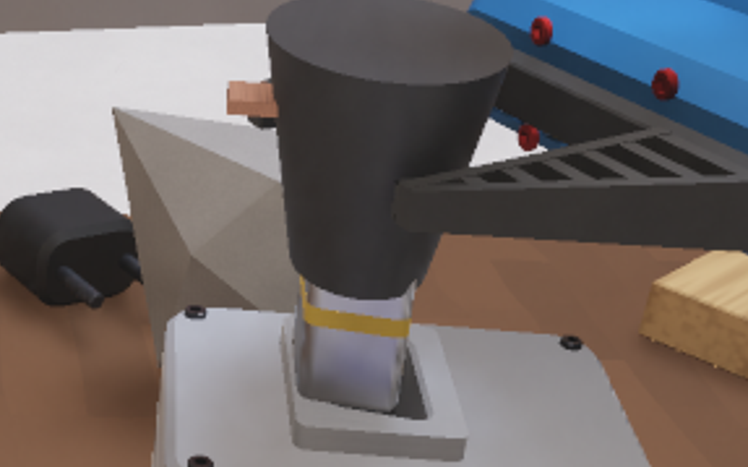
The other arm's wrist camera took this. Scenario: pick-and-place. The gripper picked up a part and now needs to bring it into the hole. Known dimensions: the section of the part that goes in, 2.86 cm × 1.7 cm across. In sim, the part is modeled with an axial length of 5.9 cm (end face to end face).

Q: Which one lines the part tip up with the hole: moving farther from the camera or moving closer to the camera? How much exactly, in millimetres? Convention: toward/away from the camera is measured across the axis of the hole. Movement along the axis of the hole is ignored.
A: 4.6 mm farther
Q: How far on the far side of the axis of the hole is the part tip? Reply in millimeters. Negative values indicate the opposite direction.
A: -4.6
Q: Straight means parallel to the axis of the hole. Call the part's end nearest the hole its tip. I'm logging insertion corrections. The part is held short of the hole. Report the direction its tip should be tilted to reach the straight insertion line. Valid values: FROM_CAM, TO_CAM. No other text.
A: FROM_CAM
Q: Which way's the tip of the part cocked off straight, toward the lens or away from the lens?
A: Toward
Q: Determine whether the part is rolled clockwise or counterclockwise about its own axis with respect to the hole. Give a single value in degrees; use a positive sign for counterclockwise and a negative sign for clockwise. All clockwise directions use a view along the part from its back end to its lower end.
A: -1.9
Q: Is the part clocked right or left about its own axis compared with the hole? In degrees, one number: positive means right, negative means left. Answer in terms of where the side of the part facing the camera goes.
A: -1.9
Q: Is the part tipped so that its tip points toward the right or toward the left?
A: Its tip points toward the right.
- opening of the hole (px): (370, 373)
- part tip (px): (341, 373)
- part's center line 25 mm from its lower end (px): (359, 239)
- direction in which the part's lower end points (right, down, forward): [-0.05, 0.87, 0.49]
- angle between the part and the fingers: 86.2°
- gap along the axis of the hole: 1.5 mm
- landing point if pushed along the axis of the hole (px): (340, 381)
